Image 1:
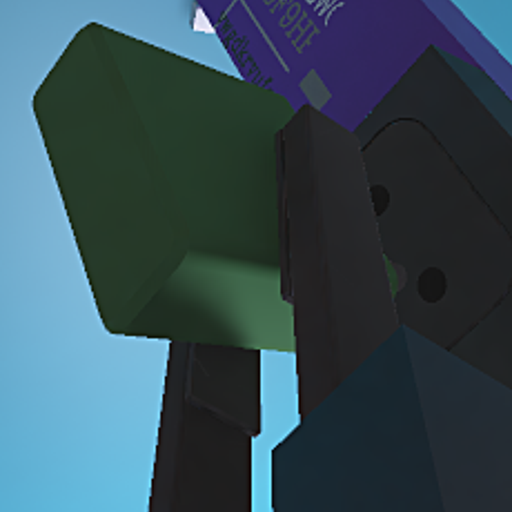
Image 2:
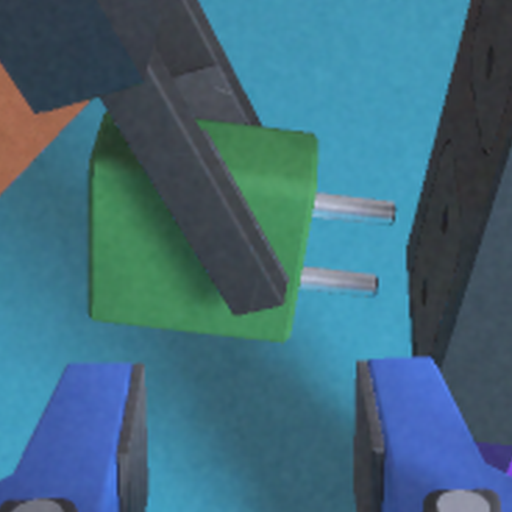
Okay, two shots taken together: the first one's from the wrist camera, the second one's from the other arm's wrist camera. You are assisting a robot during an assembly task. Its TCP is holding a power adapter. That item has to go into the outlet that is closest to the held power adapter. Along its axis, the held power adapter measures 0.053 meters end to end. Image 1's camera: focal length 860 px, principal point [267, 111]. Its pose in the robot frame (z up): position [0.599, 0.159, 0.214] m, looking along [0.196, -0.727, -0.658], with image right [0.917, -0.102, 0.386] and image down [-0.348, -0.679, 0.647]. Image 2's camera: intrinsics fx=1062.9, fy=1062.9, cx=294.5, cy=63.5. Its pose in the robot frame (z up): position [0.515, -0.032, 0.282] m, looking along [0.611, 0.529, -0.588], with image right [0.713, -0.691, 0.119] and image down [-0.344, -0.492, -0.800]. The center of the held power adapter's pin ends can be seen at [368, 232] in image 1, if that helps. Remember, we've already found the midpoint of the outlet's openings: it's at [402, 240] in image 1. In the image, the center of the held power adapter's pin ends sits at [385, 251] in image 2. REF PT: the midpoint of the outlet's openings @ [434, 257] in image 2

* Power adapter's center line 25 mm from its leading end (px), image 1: [258, 203]
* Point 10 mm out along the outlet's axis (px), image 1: [365, 231]
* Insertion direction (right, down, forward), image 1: [0.70, 0.25, 0.66]
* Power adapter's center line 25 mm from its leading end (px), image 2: [249, 235]
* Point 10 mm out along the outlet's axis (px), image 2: [380, 250]
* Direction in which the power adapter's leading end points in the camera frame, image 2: [0.99, 0.12, 0.03]
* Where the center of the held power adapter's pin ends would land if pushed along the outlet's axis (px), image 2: [434, 257]
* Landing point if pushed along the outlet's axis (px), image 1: [402, 241]
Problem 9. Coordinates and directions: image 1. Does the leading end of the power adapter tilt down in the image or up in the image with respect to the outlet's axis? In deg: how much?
0 deg
